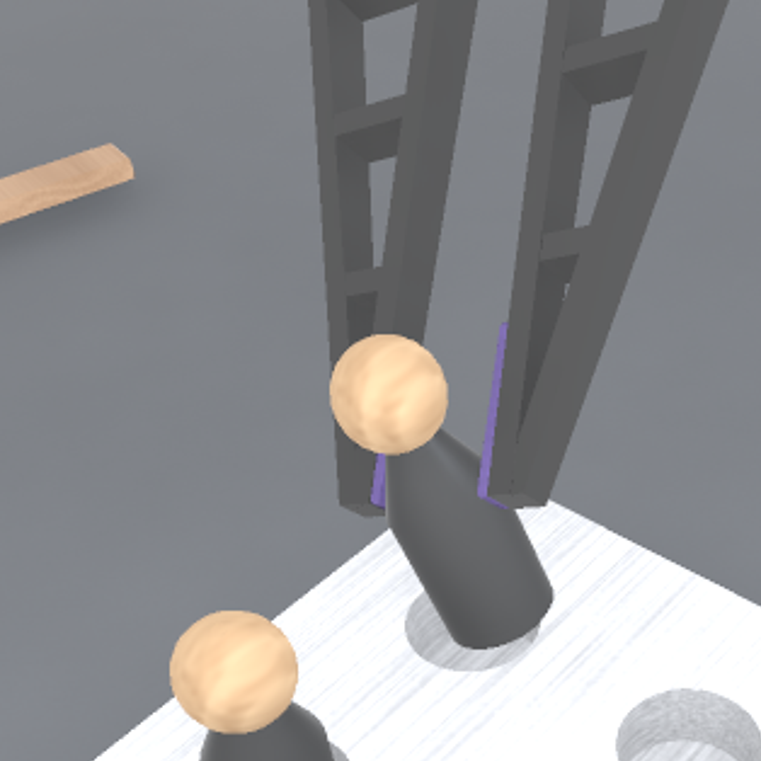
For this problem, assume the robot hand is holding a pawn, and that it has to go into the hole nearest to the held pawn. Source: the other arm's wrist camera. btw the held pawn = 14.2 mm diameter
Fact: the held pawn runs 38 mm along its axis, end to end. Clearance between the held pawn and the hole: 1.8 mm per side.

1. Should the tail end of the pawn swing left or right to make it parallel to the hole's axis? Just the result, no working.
right
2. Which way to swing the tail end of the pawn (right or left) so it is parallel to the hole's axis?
right
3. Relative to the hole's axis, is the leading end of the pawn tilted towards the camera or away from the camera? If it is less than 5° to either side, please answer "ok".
towards
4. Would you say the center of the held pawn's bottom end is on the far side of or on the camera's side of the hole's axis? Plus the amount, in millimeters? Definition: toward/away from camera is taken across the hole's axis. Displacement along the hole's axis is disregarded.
camera's side, 4.4 mm
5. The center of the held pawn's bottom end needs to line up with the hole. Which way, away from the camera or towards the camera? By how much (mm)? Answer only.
away, 4.4 mm
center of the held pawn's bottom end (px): (503, 613)
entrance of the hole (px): (472, 620)
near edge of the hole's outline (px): (478, 671)
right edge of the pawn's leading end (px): (551, 595)
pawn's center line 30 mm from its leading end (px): (396, 409)
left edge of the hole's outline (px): (404, 628)
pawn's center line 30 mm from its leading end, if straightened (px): (483, 417)
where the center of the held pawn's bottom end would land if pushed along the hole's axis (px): (505, 642)
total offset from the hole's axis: 5.9 mm
